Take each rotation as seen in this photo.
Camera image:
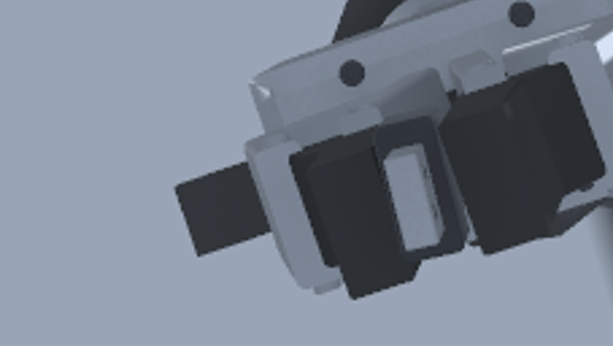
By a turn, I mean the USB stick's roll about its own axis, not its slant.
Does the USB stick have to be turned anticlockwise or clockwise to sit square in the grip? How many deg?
6° anticlockwise
